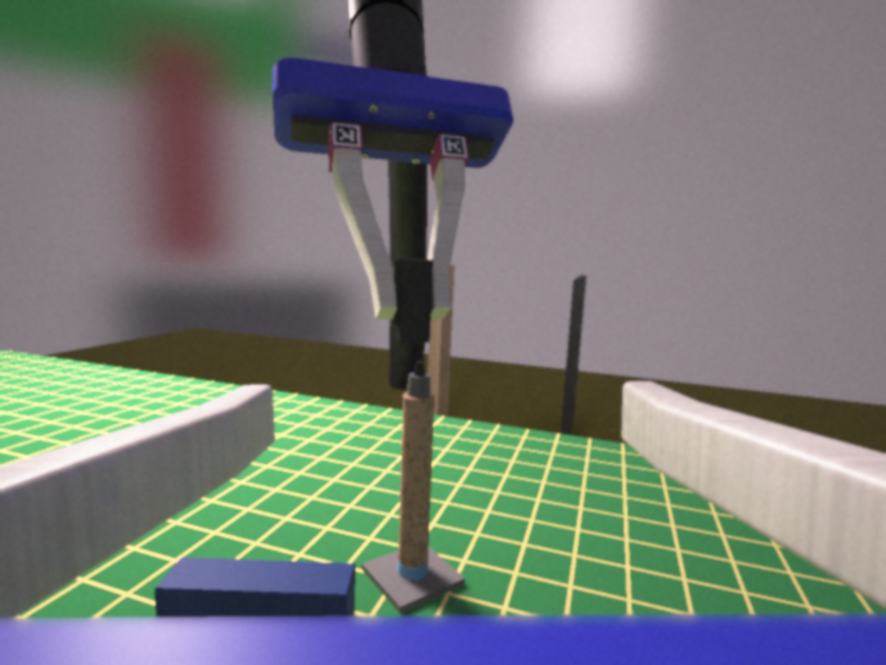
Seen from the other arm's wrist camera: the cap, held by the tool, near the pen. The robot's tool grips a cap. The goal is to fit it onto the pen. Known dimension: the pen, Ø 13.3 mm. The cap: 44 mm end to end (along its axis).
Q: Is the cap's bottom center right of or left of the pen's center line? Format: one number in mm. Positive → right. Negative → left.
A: -4

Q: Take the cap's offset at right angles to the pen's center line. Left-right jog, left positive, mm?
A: -4 mm

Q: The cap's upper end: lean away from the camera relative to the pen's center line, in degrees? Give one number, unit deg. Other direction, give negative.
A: -1

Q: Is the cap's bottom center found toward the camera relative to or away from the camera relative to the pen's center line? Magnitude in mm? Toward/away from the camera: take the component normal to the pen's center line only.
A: Can't tell exactly from this view: probably between 15 mm toward and 0 mm. I'd look again from closer, or from another side.

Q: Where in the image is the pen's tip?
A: (420, 361)

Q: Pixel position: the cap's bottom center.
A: (413, 340)

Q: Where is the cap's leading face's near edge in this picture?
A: (413, 344)

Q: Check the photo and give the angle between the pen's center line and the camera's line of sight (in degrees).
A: 77°

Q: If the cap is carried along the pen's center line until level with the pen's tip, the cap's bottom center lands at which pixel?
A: (413, 362)

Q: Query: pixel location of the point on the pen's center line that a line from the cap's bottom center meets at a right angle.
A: (420, 340)

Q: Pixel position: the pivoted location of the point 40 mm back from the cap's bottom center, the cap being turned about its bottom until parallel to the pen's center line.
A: (416, 266)

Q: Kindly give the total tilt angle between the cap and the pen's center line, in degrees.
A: 1°

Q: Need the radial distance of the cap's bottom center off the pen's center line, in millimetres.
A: 5 mm
